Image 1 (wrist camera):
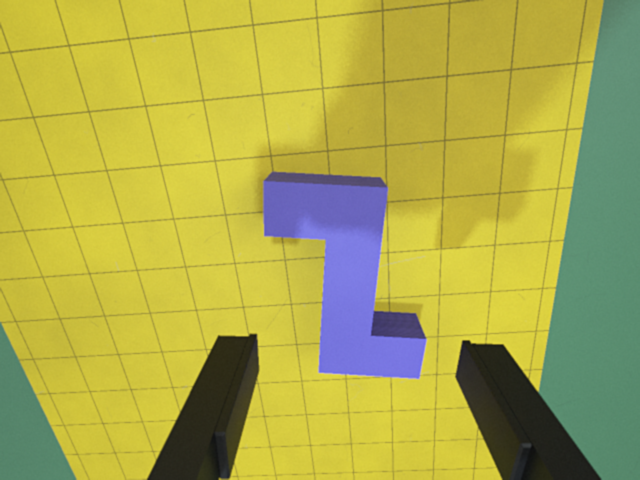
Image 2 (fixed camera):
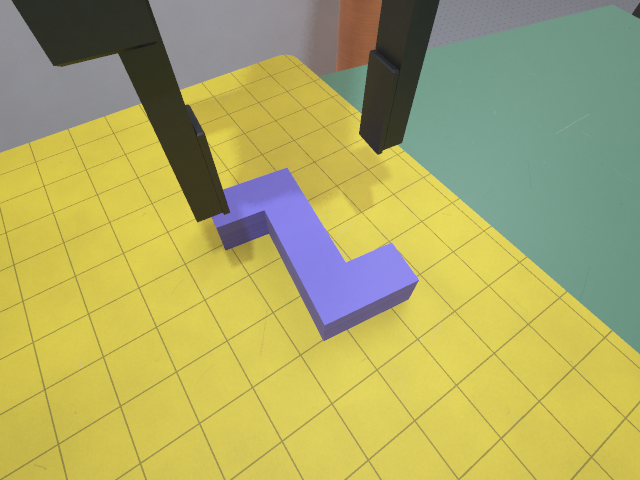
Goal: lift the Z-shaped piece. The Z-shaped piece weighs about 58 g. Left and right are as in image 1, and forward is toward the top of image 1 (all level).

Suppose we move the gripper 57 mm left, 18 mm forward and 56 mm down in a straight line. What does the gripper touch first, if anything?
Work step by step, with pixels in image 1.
Path of the gripper's tip: (357, 355) to (220, 236)
Height above the table: 63 mm to 7 mm
After 63 mm, a finger hits the Z-shaped piece at (324, 273).
Answer: The Z-shaped piece
